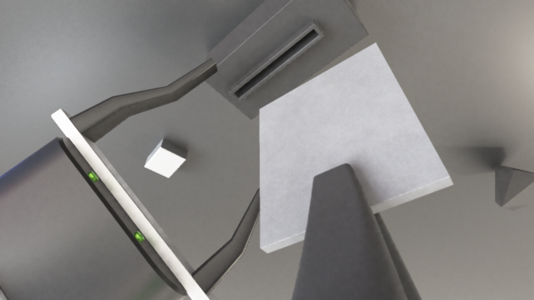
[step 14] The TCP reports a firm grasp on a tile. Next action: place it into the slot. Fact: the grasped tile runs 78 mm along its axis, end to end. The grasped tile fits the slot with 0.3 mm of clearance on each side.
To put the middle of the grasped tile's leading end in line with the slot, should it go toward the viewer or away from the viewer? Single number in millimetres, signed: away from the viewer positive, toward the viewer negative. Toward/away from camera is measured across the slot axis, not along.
12
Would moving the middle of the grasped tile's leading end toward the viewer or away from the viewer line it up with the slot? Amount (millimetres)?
12 mm away
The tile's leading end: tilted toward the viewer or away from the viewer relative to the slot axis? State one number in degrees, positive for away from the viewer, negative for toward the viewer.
0
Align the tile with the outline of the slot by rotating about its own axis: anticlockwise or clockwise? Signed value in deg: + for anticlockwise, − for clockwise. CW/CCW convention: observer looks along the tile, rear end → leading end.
7
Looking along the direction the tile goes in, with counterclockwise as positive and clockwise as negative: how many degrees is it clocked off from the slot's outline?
-7°
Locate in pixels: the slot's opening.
(273, 66)
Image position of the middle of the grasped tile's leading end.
(315, 81)
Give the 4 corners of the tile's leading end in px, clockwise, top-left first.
(259, 108), (375, 42), (379, 49), (264, 114)
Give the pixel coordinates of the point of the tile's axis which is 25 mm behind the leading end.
(322, 113)
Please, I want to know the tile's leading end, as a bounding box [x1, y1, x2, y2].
[259, 42, 379, 114]
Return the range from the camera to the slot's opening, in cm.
20.5 cm
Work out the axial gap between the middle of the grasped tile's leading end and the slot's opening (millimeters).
41
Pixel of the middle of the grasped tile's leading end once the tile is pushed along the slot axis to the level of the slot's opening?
(306, 41)
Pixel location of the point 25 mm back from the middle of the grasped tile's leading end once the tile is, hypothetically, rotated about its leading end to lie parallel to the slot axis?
(322, 113)
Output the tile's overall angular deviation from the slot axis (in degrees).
0
